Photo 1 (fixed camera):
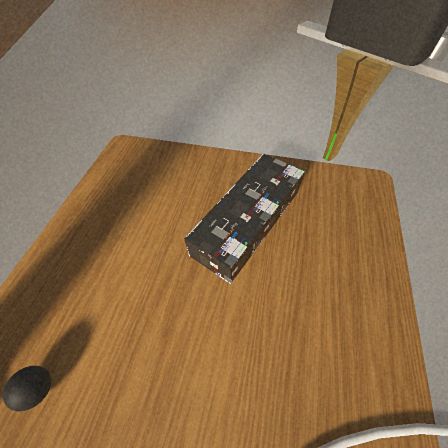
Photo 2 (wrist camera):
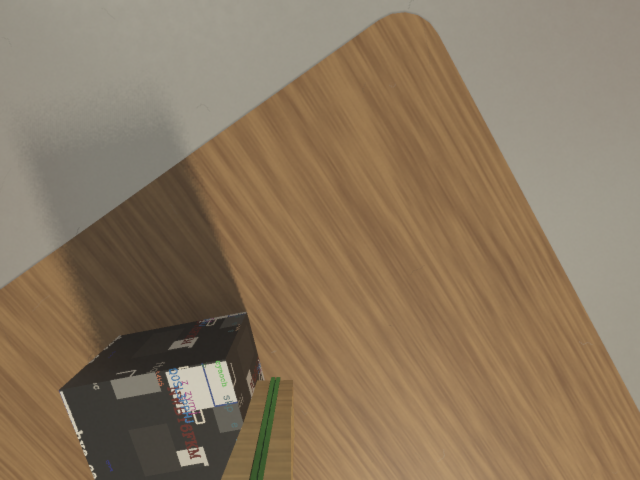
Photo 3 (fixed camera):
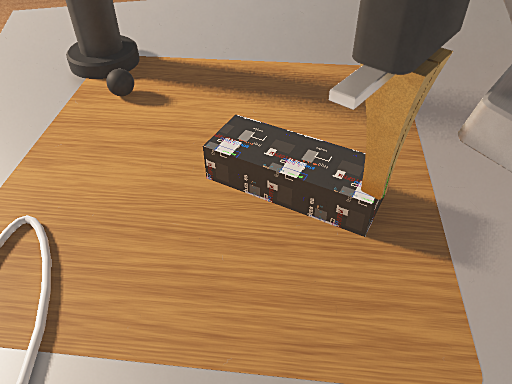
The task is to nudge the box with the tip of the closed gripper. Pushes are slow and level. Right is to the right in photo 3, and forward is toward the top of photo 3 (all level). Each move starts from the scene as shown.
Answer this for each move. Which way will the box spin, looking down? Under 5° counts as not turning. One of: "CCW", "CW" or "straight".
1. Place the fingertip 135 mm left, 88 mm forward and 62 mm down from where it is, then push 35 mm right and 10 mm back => straight
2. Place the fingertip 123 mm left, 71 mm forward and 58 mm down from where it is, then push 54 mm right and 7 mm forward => CW
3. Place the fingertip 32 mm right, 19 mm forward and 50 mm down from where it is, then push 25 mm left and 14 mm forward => straight
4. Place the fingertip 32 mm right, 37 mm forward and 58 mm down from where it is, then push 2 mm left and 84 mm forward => CCW
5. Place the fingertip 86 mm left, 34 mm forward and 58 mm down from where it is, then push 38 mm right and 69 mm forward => CW
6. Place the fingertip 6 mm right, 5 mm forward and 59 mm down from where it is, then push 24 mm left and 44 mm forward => CCW
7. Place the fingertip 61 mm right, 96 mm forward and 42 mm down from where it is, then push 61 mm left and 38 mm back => CW
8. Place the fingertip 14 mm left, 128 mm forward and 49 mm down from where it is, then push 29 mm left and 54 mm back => CW
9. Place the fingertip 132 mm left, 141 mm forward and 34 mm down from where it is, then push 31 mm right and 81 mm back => CCW
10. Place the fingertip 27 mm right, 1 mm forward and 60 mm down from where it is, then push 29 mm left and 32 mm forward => straight
